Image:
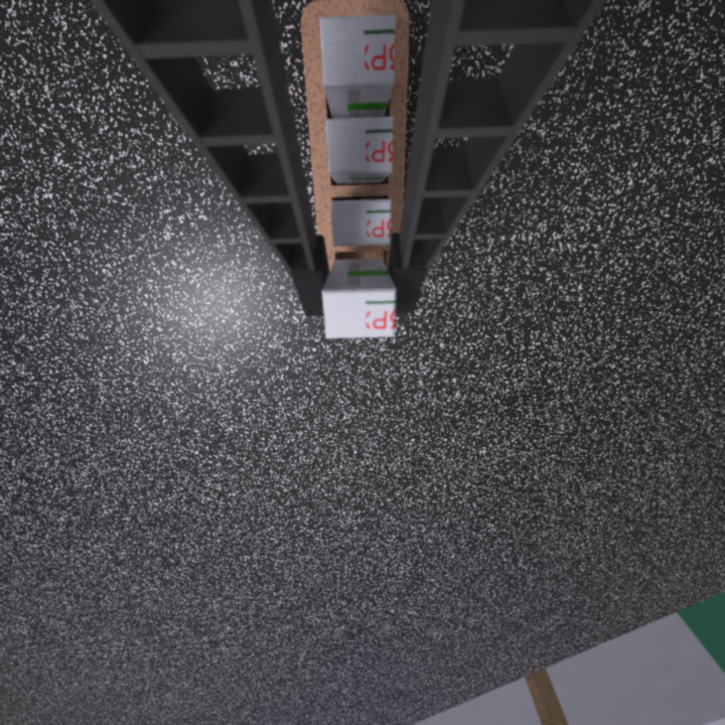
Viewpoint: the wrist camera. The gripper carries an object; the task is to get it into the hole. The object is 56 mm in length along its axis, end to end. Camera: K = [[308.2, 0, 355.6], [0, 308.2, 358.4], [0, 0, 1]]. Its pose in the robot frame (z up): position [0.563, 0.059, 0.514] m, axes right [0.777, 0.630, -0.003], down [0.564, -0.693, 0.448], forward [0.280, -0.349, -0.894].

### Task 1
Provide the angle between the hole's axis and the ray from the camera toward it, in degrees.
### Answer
11°
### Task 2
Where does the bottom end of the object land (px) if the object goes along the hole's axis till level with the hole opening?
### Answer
[358, 272]
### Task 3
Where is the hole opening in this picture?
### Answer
[361, 271]
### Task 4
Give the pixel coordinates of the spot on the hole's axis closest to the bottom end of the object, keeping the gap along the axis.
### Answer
[361, 274]
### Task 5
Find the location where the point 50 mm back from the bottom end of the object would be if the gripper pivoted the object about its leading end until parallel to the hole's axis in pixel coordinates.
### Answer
[359, 309]
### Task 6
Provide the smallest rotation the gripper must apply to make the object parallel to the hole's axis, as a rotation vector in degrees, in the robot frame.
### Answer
[0, 0, 0]
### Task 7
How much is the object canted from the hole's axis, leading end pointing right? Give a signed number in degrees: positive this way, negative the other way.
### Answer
0
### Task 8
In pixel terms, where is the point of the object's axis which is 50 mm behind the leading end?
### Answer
[359, 309]
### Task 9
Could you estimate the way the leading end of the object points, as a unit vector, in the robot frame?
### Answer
[0.00, 0.00, -1.00]
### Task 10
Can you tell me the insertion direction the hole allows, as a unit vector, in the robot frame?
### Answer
[0.00, 0.00, -1.00]
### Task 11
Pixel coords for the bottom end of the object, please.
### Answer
[358, 275]
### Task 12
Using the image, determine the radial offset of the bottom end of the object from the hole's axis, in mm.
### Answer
1.4 mm
